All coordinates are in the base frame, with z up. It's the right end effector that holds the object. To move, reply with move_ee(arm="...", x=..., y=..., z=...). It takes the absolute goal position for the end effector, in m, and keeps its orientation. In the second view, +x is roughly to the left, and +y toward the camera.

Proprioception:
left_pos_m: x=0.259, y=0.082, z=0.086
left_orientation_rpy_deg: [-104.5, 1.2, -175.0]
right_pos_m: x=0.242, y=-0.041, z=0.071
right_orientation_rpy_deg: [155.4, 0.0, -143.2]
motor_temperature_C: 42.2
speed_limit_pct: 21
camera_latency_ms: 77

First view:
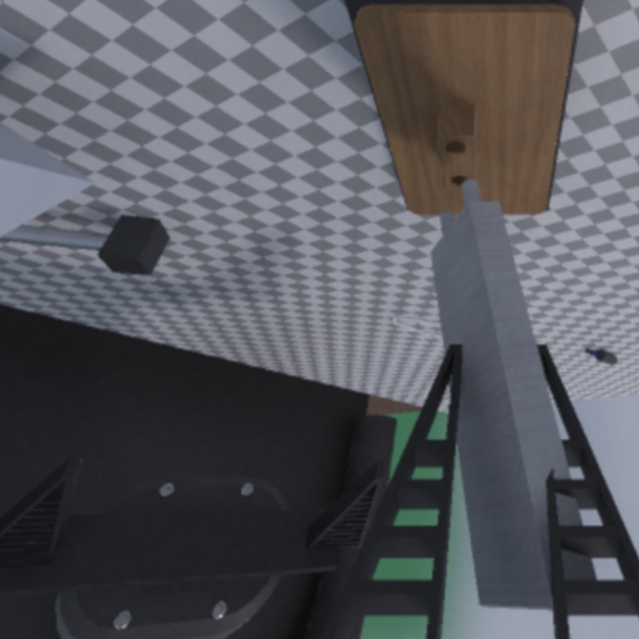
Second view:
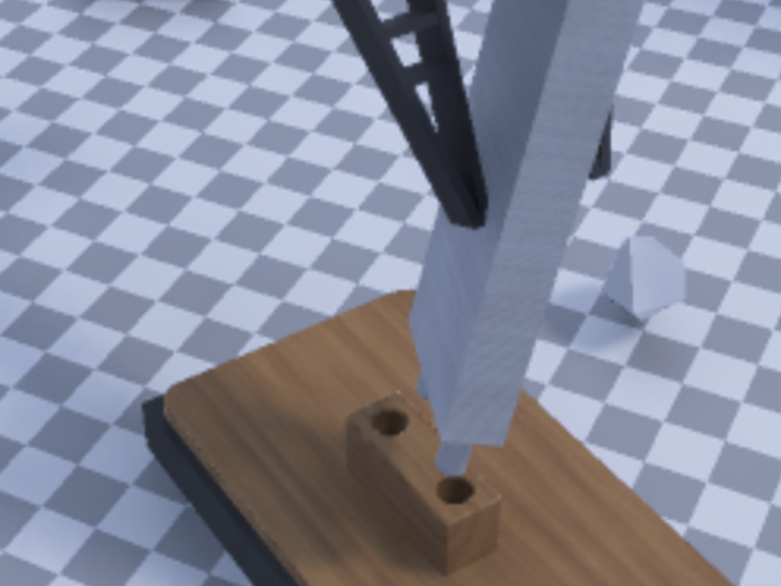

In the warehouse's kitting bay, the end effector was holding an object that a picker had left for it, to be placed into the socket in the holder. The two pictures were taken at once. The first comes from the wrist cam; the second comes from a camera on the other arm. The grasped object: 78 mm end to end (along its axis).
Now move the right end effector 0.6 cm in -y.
move_ee(arm="right", x=0.242, y=-0.047, z=0.071)
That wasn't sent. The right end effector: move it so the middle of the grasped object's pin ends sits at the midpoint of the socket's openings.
move_ee(arm="right", x=0.244, y=-0.044, z=0.063)
